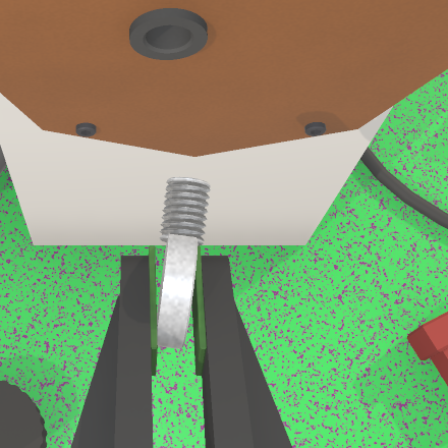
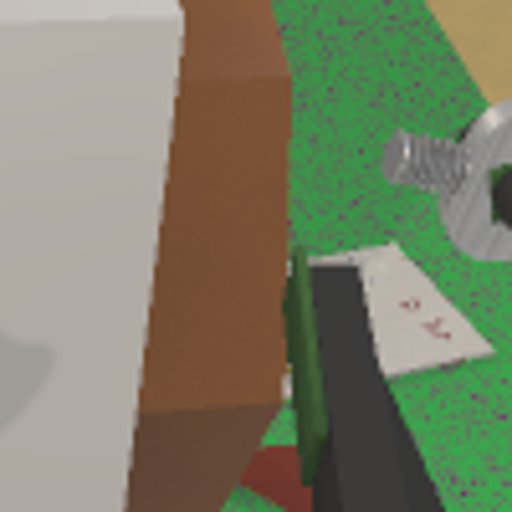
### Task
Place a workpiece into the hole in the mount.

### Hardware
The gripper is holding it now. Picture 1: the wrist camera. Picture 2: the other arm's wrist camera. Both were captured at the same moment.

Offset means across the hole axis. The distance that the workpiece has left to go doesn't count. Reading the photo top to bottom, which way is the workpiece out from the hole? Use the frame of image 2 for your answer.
Toward the top
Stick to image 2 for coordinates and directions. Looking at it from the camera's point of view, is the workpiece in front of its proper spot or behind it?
behind
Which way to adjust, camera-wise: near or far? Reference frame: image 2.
Near.
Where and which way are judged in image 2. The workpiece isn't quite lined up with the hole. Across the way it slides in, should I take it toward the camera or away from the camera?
toward
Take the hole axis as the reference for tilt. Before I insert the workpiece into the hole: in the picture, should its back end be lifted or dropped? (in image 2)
Lifted
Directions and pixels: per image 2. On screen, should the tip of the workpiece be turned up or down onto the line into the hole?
down
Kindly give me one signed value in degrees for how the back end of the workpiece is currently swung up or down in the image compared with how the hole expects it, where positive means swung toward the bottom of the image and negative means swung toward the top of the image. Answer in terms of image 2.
+13.1°
